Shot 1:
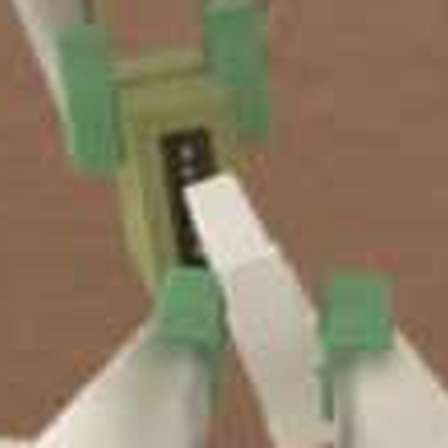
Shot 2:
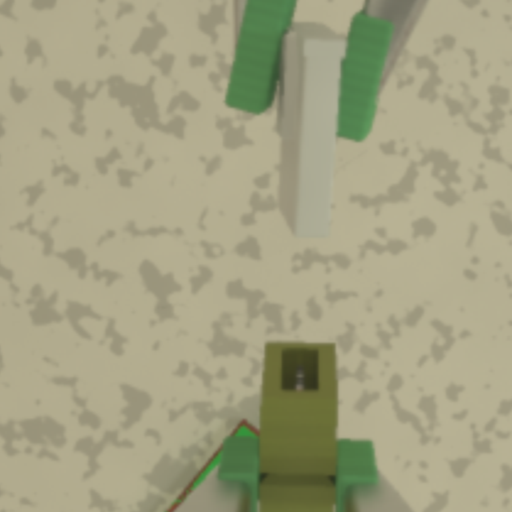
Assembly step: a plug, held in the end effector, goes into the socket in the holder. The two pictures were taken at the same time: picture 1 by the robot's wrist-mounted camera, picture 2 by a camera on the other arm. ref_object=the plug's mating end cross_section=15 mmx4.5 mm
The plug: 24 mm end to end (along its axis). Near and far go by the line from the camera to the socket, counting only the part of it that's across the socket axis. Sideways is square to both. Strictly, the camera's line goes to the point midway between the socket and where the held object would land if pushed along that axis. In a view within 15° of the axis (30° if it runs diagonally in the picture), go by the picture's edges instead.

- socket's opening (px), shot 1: (195, 206)
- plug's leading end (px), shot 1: (234, 256)
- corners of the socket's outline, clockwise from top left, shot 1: (157, 134), (210, 124), (233, 276), (182, 286)
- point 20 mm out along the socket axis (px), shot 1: (233, 270)
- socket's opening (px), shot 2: (299, 368)
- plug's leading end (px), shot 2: (302, 222)
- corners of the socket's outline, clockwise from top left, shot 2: (282, 347), (318, 348), (319, 391), (279, 390)
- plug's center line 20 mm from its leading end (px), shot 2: (311, 66)
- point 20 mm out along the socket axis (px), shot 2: (303, 225)
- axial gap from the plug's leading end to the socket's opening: 20.9 mm
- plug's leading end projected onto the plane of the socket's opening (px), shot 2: (299, 372)
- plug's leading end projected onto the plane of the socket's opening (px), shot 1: (194, 190)
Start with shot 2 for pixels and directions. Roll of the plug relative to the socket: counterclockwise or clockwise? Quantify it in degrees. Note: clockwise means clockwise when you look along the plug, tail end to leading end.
counterclockwise, 9°
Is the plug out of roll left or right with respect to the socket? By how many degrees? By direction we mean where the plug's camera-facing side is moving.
right, 9°
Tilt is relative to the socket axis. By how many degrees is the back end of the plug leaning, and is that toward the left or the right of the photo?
2°, toward the right.
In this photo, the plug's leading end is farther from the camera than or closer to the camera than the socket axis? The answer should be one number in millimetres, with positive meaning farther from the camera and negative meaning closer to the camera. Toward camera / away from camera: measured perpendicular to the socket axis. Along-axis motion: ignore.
-1.6
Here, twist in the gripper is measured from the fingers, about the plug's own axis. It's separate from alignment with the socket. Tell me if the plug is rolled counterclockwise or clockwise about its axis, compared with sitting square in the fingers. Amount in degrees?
counterclockwise, 19°
